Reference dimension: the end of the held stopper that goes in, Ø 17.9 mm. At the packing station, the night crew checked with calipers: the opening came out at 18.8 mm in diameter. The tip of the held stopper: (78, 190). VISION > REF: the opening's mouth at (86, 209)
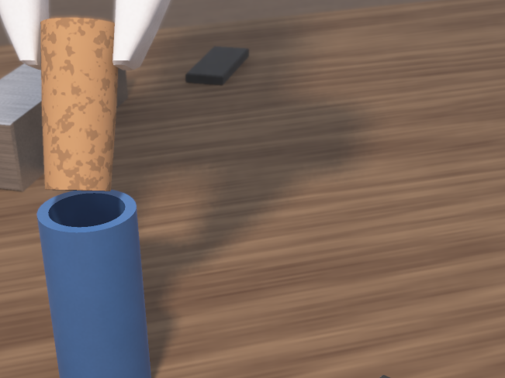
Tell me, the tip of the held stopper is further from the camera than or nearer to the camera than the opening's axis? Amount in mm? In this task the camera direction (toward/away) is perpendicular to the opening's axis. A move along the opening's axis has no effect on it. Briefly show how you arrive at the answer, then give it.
Lower end at (78, 190), opening at (86, 209)
Gap along the axis ≈ 5.5 mm
Pushed straight in, it lands at (80, 210)
Its miss has a component of 0.3 px nearer to the camera
Scale that way ≈ 1.78 px/mm
Offset = 0.3 / 1.78 = 0.2 mm
So: Nearer, 0.2 mm
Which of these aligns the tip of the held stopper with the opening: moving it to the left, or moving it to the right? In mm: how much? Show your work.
Lower end at (78, 190), opening at (86, 209)
Gap along the axis ≈ 5.5 mm
Pushed straight in, it lands at (80, 210)
Its miss has a component of 6.5 px to the left
Scale that way ≈ 4.11 px/mm
Offset = 6.5 / 4.11 = 1.6 mm
So: Right, 1.6 mm
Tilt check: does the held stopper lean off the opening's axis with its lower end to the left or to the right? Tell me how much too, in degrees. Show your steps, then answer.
Lower end at (78, 190)
30 mm back along its center line: (79, 66)
If it were straight, that would be at (64, 72)
The difference has a component of 16.3 px to the right
At about 4.3 px/mm, that's 16.3 / 4.3 = 3.8 mm
Its tail end leans asin(3.8 / 30) = 7° that way, so its lower end points to the left
So: Left, 7°
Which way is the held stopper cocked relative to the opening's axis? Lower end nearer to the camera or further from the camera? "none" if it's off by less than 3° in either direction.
Nearer
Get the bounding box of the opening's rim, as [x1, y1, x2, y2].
[48, 193, 124, 227]
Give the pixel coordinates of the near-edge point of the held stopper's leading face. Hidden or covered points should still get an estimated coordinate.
(80, 190)
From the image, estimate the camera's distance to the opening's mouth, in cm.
25.0 cm
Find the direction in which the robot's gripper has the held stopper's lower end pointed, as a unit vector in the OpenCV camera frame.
[-0.02, 1.00, 0.04]
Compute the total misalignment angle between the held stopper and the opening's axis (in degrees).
26°
